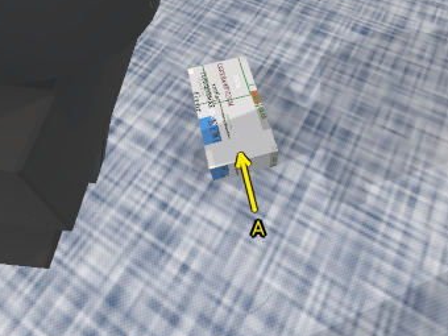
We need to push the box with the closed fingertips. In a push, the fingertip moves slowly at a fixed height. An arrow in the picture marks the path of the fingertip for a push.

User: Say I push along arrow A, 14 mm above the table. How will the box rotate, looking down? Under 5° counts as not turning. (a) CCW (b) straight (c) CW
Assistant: b

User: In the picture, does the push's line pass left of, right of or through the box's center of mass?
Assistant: Through it

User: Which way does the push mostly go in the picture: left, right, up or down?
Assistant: up

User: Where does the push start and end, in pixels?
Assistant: From (254, 210) to (240, 154)
